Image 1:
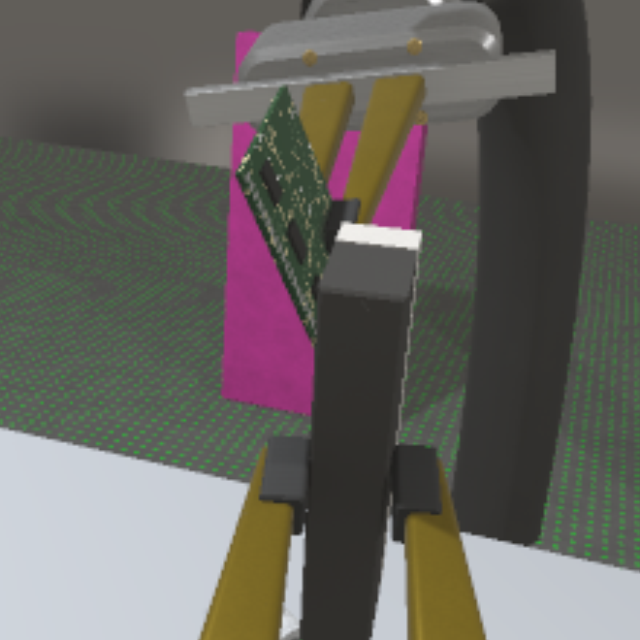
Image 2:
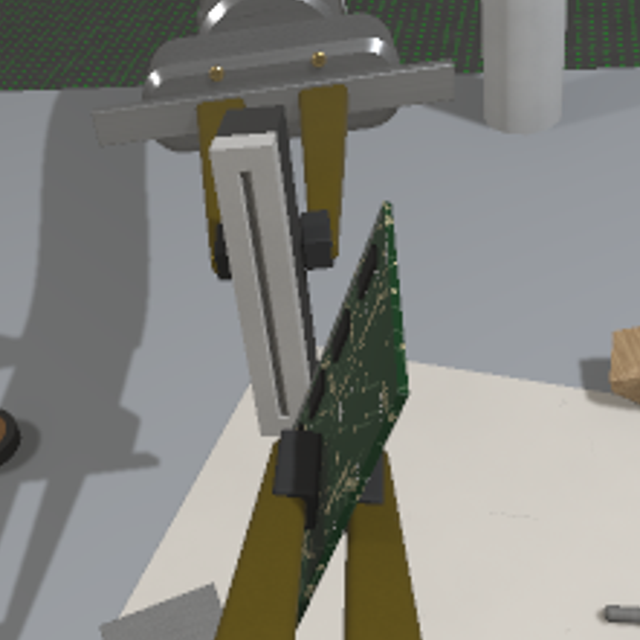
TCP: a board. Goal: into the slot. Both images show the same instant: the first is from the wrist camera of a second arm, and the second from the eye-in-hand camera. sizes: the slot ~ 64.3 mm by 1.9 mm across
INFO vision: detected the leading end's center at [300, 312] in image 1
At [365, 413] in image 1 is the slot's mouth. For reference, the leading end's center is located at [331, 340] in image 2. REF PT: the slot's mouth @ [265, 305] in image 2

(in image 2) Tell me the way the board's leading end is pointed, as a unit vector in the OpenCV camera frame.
[0.06, -0.56, 0.82]
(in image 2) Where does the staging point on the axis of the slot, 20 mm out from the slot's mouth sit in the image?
[254, 354]
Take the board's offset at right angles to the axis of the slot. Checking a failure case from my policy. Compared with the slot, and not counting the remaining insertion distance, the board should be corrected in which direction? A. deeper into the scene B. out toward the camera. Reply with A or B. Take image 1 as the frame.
A
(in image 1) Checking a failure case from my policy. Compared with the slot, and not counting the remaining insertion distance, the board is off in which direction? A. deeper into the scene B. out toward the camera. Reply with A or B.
B
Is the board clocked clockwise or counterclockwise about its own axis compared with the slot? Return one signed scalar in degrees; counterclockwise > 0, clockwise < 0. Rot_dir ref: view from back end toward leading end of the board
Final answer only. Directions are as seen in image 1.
-25
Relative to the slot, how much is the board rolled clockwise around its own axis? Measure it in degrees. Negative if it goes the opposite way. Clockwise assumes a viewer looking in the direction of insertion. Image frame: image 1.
25
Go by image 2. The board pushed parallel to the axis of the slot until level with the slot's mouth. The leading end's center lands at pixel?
[338, 278]
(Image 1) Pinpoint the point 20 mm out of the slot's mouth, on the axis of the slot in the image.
[378, 358]
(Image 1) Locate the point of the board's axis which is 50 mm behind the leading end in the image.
[327, 216]
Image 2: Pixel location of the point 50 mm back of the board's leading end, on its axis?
[327, 514]
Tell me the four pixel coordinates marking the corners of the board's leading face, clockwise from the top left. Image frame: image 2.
[381, 205], [389, 208], [289, 454], [282, 452]
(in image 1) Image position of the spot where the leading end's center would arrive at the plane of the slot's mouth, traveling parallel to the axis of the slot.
[275, 375]
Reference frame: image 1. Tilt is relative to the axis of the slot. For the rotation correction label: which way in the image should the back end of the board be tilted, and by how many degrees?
Right, 3°
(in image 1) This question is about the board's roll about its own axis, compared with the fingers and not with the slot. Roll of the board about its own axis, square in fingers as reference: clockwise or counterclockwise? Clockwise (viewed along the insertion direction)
Clockwise
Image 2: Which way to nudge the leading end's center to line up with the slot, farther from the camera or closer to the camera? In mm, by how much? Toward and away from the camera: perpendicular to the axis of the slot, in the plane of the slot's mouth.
Farther, 10.1 mm
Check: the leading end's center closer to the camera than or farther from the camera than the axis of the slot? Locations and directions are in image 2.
Closer
